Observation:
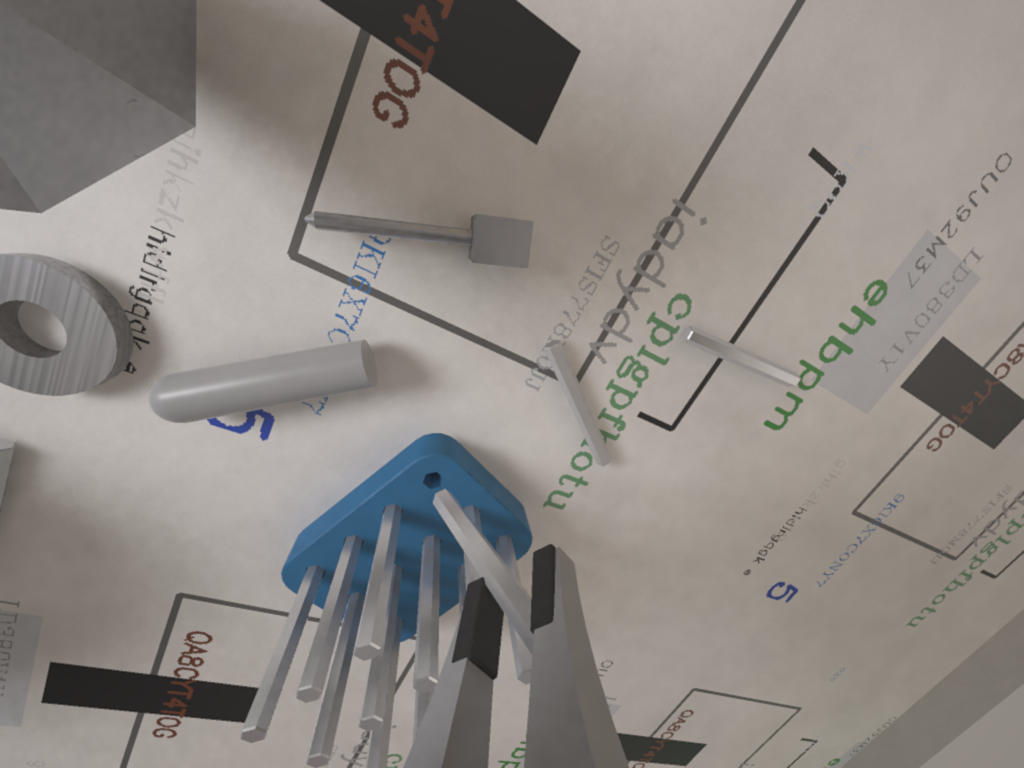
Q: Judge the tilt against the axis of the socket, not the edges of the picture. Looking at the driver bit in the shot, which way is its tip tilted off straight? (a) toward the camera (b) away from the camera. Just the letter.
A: b

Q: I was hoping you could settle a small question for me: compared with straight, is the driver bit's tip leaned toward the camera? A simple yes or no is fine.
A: No

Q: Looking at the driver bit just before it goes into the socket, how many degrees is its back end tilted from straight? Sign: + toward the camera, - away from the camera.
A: +6°

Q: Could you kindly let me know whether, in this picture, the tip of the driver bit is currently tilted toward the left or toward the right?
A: The tip is tilted toward the left.

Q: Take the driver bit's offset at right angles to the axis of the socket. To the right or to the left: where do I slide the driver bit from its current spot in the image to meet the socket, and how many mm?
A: To the left, 2.9 mm

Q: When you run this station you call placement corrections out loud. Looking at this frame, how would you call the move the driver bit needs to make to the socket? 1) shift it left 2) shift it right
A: 1

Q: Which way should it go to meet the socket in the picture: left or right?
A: Left

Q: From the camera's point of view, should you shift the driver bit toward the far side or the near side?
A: The far side
